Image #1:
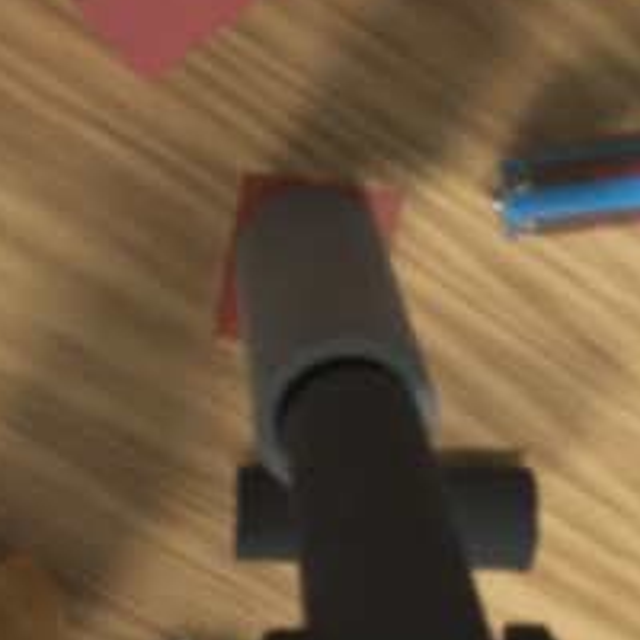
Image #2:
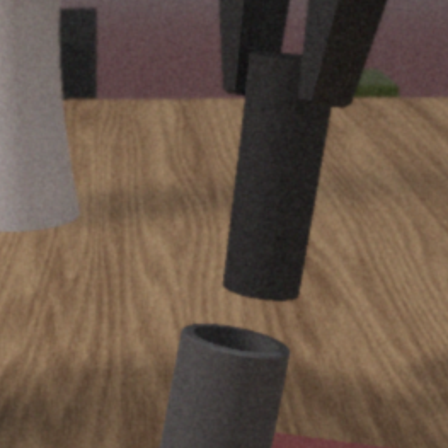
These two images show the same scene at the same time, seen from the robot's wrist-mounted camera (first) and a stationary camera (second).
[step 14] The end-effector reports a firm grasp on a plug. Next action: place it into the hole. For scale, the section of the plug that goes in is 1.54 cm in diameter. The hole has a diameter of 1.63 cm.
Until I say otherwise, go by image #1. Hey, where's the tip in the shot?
(353, 429)
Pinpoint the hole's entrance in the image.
(345, 420)
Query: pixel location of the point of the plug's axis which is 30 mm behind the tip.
(390, 607)
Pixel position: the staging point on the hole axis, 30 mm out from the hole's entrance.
(377, 568)
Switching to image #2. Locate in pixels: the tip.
(260, 290)
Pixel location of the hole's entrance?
(235, 339)
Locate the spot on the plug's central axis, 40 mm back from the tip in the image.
(290, 84)
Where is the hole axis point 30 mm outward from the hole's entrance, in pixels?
(264, 186)
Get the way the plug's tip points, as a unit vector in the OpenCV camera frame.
[-0.09, 0.97, 0.21]
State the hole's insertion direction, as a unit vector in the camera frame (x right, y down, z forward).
[-0.14, 0.97, 0.18]
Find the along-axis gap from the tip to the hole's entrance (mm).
9.7 mm
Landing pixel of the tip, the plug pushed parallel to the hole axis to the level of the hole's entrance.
(251, 338)
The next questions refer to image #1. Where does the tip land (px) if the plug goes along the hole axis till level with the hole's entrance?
(344, 387)
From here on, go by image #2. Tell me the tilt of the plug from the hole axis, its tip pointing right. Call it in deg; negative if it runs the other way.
2
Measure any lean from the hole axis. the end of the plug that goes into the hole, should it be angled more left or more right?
left
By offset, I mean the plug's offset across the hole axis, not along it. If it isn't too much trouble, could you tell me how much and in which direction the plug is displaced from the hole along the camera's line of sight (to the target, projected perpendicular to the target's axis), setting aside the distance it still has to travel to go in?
3.0 mm away from the camera
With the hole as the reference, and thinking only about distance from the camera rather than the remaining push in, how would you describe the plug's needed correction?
Closer to the camera
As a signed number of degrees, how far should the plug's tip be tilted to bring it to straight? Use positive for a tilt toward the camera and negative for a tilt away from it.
+2°
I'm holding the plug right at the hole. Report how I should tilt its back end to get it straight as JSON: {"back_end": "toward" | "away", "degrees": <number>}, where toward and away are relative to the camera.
{"back_end": "away", "degrees": 2}
